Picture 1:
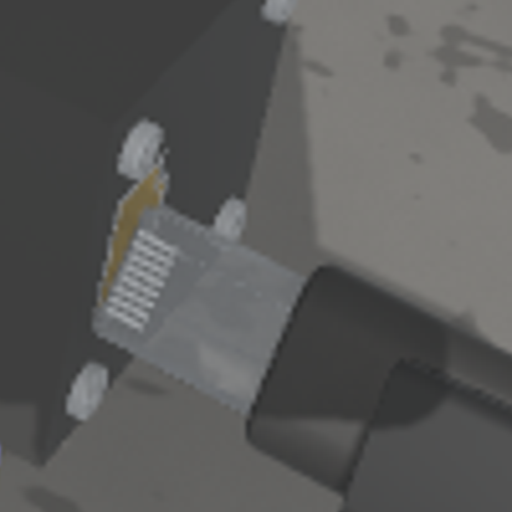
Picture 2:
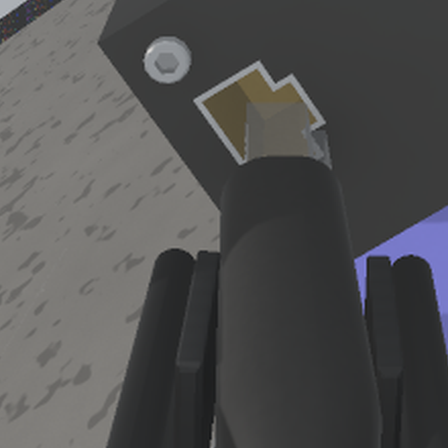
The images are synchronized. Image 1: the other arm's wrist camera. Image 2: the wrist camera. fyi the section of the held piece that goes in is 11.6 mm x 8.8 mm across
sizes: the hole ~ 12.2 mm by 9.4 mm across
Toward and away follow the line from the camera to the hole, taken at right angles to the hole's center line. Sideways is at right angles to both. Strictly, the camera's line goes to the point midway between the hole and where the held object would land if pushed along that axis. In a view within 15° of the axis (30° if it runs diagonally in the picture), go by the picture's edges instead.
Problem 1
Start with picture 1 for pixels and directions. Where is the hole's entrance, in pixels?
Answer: [128, 238]
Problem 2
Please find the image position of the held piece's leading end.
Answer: [127, 267]
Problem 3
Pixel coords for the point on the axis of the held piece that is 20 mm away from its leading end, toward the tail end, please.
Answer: [341, 379]
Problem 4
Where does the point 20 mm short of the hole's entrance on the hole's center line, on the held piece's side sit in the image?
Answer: [341, 351]
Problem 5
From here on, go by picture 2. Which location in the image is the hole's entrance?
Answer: [259, 127]
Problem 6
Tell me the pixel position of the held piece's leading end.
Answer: [275, 150]
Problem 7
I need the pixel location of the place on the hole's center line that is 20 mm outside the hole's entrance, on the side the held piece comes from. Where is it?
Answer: [254, 235]
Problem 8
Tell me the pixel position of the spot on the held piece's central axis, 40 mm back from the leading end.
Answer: [294, 430]
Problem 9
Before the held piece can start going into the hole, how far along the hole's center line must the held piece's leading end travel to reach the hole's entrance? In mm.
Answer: 0 mm
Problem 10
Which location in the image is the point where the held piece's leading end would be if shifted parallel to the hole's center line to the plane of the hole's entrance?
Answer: [275, 148]
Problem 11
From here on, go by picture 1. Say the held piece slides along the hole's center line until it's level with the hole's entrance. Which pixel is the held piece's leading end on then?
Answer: [123, 264]
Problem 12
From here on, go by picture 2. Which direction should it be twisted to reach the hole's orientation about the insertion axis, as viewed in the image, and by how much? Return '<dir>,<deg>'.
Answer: counterclockwise,34
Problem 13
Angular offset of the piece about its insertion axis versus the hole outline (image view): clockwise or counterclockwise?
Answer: clockwise
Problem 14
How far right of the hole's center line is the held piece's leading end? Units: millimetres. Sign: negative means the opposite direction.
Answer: 2
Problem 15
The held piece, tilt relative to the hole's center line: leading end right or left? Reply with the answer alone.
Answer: Left
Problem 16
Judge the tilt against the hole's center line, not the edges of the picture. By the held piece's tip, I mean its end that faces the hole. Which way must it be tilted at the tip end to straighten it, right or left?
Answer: right
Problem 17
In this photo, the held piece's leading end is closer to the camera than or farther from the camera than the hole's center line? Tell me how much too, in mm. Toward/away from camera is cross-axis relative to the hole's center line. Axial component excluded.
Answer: Farther, 2 mm
